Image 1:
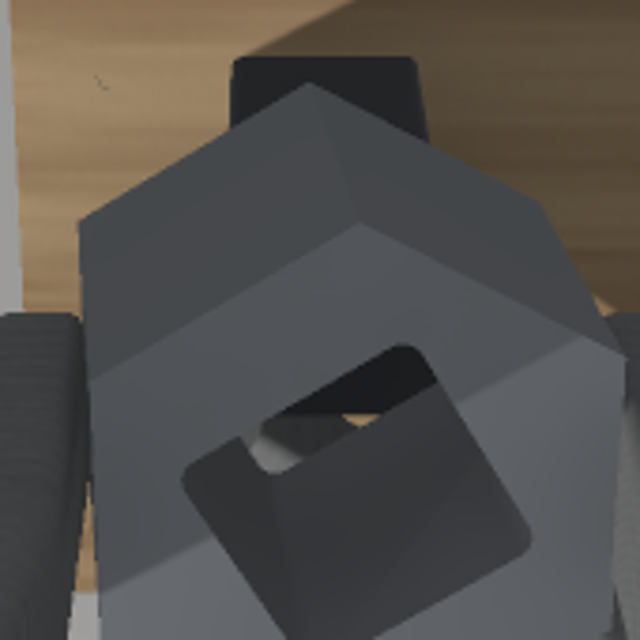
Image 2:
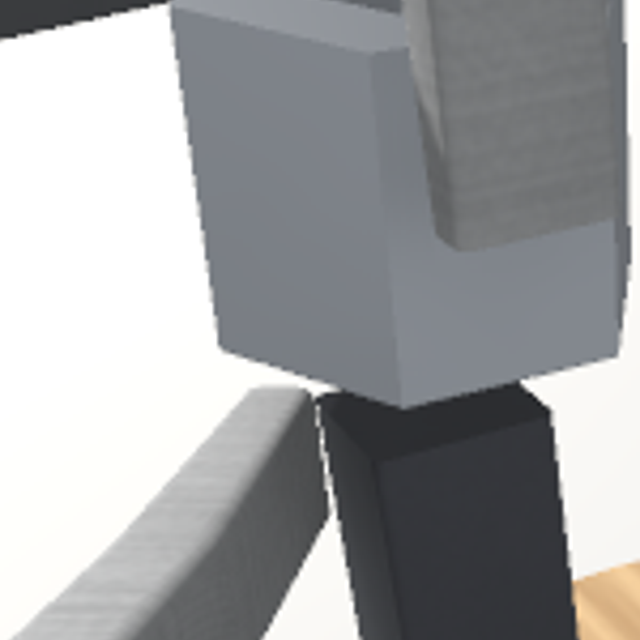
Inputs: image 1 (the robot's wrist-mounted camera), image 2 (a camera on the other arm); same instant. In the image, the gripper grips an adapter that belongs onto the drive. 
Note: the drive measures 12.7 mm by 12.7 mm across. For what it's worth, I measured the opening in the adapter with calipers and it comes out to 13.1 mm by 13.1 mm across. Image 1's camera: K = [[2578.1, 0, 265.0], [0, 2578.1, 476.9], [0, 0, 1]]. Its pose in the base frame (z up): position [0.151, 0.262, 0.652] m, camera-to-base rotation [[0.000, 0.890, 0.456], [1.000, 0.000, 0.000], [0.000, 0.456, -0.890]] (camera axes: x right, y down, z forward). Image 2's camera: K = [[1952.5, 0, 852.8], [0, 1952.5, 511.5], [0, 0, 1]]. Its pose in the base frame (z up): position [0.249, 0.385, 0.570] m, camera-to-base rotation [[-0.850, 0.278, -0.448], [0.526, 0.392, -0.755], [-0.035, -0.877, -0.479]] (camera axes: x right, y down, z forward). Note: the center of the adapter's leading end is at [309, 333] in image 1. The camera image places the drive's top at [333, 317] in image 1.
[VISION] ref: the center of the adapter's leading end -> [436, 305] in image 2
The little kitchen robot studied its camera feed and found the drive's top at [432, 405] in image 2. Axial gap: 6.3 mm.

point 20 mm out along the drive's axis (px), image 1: [342, 472]
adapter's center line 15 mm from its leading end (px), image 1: [340, 444]
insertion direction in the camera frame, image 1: [0.00, -0.46, 0.89]
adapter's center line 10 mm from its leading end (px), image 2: [424, 166]
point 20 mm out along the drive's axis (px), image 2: [388, 118]
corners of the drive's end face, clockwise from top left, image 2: [312, 396], [483, 351], [556, 414], [374, 464]
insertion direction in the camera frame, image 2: [0.03, 0.88, 0.48]
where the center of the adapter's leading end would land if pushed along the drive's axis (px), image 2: [448, 390]
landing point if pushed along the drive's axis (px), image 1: [308, 289]
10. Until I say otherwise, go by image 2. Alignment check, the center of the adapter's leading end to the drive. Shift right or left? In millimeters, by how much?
left, 1.2 mm
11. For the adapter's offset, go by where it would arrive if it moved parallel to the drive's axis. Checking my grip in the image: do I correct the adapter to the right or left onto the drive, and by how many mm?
Left, 1.2 mm
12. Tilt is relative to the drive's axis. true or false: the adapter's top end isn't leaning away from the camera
true
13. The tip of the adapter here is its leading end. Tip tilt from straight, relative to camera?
4.4° away from the camera.
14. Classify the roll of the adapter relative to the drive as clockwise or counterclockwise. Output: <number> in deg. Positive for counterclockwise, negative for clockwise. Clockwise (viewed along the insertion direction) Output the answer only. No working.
30.6
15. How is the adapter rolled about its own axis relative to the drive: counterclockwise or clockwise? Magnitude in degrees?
counterclockwise, 30.6°
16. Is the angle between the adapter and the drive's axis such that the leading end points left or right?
left
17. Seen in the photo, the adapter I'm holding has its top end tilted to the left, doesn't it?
No
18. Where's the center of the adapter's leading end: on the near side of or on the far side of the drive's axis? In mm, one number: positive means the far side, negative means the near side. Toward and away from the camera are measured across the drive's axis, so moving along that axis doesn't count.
2.0
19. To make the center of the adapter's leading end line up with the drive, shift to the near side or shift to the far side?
near side
